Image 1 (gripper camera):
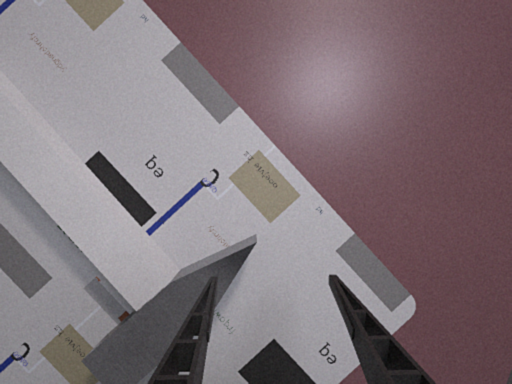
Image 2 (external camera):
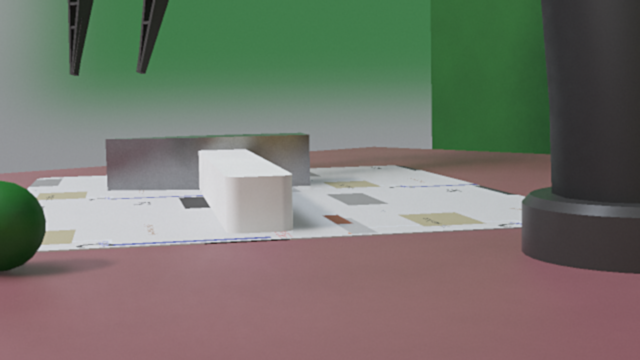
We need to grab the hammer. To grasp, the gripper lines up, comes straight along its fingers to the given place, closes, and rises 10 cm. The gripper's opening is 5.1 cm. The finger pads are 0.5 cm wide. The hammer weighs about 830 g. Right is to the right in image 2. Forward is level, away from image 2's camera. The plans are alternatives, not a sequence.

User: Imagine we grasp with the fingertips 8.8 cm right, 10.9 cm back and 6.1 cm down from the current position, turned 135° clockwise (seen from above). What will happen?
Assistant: It swings in the fingers, since they grip too far from its center of mass.

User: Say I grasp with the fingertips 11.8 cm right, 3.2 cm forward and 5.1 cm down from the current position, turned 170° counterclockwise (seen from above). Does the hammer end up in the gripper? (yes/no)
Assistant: no

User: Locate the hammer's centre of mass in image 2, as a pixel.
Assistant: (228, 162)

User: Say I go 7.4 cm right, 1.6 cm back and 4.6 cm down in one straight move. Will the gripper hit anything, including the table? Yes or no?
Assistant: Yes
